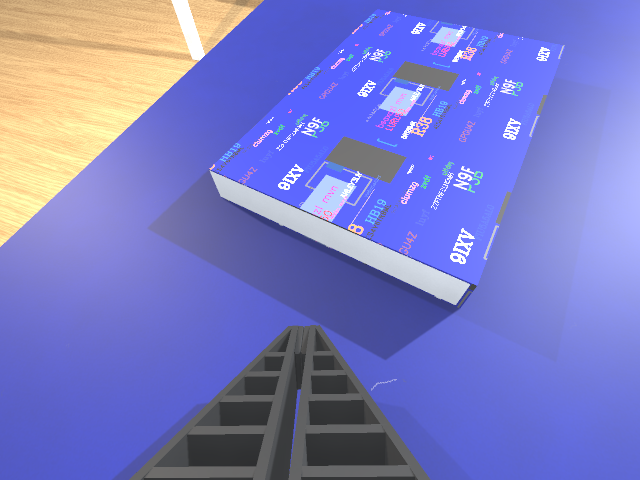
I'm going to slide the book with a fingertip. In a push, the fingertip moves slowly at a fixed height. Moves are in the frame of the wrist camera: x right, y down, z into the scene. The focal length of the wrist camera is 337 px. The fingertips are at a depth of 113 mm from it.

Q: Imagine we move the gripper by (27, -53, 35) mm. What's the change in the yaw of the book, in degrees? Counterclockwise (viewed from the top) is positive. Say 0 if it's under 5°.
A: 0

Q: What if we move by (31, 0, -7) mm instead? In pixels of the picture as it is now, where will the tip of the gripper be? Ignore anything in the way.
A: (403, 349)

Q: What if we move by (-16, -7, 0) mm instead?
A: (256, 320)

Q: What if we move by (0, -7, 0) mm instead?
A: (305, 322)
